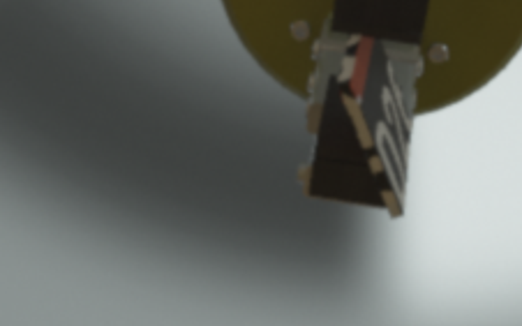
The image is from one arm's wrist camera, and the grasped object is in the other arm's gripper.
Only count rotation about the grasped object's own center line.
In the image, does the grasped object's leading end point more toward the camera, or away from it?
toward
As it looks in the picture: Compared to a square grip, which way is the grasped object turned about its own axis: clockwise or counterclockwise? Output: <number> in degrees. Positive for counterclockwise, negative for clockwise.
28.6
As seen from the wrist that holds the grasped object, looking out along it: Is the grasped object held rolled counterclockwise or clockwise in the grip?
clockwise
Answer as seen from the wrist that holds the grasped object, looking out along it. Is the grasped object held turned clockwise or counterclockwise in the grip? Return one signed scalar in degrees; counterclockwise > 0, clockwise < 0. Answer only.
-28.6
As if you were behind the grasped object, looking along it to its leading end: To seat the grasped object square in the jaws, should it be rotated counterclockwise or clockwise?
counterclockwise
